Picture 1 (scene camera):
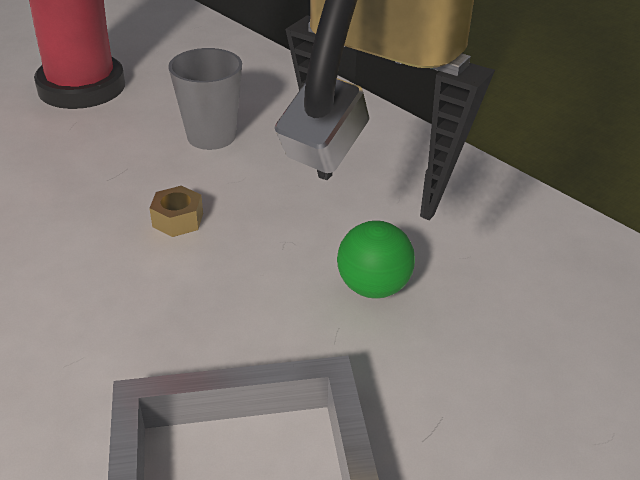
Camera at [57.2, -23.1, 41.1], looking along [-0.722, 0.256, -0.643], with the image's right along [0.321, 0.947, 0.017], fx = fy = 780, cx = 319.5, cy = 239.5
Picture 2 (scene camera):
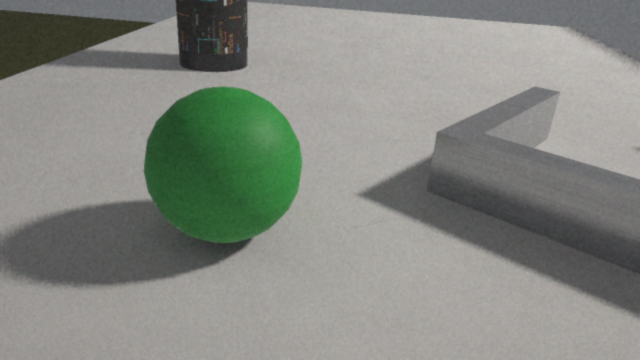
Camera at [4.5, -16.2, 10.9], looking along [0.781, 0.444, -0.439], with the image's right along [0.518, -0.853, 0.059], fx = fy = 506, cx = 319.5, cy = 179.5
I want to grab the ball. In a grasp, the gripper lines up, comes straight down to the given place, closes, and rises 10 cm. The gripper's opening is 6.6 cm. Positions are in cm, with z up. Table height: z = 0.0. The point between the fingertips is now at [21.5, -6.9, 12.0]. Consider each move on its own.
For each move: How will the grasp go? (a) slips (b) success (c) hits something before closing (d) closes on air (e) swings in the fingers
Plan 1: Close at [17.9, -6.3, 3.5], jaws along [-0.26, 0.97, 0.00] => c
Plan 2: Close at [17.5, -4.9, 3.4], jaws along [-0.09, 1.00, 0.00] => b
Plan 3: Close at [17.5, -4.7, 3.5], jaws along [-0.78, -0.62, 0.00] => b
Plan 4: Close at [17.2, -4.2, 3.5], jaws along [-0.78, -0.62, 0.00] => b
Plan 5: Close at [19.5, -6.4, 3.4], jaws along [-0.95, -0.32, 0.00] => a
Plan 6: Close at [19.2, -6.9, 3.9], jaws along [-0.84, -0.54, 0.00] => a
